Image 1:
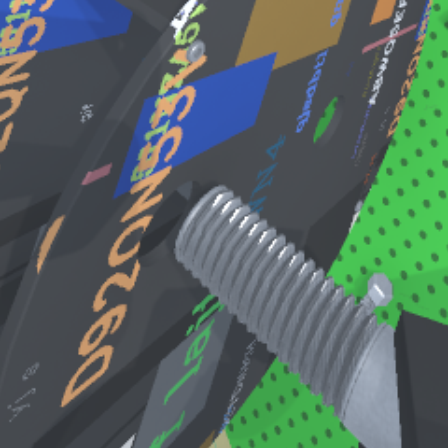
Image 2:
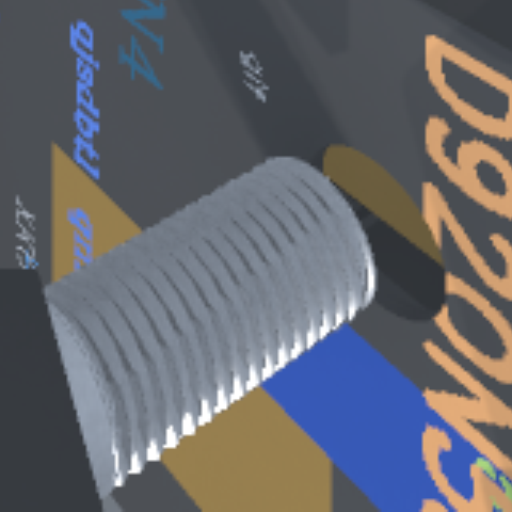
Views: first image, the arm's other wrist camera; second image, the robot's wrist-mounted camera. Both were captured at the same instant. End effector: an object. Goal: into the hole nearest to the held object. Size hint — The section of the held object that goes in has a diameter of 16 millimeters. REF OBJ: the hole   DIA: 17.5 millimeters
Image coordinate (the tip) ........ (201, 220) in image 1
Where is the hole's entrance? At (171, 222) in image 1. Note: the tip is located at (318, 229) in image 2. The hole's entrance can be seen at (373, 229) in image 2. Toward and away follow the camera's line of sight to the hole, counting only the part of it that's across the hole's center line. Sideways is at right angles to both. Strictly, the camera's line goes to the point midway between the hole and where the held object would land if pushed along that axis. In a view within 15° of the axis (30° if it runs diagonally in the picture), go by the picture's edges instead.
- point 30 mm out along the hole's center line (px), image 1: (276, 320)
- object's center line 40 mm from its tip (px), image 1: (350, 357)
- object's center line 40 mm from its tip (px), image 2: (85, 377)
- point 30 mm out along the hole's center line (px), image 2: (210, 341)
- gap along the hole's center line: 4.6 mm
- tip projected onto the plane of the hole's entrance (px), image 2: (340, 214)
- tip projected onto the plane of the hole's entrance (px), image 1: (187, 207)
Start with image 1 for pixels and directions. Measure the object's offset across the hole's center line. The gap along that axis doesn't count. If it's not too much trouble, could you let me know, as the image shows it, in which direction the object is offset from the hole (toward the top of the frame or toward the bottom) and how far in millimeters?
Toward the top of the frame, 3.9 mm
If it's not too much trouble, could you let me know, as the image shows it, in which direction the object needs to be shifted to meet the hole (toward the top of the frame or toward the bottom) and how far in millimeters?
Toward the bottom of the frame, 3.9 mm
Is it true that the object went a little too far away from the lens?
Yes
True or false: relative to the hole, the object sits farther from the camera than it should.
True
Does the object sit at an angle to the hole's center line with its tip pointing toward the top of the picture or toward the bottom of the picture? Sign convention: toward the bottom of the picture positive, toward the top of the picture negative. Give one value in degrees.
-0.6
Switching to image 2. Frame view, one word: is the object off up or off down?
up
